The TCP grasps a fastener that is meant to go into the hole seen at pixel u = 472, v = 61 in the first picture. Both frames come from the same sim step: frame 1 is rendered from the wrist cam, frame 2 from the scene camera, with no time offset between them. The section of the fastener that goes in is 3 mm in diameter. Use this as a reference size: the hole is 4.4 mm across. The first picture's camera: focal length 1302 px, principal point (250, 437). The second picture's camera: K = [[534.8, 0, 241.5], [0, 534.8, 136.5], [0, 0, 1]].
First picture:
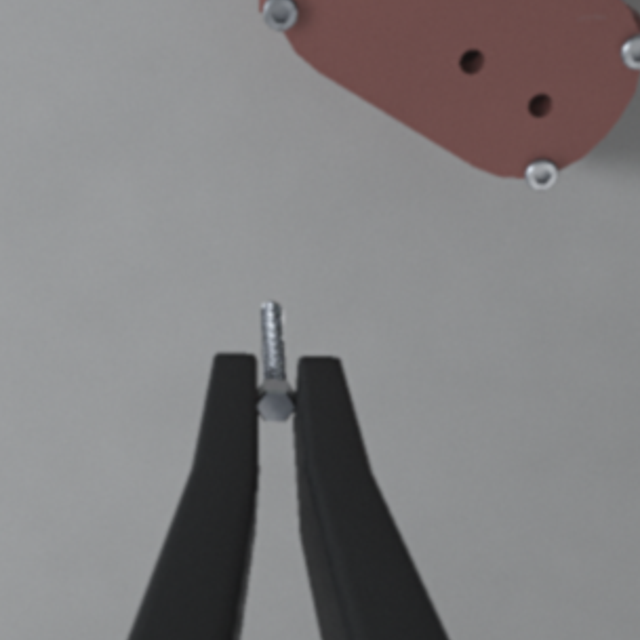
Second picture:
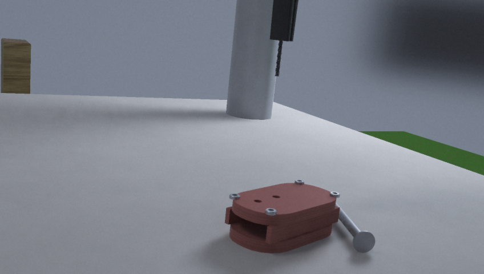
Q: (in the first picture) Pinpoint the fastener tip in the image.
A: (271, 310)
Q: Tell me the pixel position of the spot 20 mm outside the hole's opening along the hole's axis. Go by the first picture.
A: (490, 104)
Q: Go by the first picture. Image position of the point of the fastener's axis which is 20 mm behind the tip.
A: (274, 389)
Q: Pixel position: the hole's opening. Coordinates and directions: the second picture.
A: (276, 196)
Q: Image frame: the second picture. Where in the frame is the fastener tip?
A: (276, 76)
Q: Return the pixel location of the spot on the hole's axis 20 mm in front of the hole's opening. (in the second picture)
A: (280, 162)
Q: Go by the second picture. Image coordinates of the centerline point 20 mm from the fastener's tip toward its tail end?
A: (280, 42)
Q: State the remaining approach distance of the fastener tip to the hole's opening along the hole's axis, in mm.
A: 63.0 mm
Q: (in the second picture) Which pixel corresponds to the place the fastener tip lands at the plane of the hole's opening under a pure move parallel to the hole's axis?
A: (265, 177)
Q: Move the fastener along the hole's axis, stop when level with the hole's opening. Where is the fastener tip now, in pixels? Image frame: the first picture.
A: (264, 134)
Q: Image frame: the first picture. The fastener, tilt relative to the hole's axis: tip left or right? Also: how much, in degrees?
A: 0 deg
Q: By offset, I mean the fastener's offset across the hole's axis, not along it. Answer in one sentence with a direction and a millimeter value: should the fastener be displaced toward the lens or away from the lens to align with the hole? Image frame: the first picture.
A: It should be displaced 3.4 mm toward the lens.
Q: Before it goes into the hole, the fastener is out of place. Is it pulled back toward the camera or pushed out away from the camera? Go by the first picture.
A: Pushed out
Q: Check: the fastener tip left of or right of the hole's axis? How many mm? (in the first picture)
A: Left, 37.7 mm
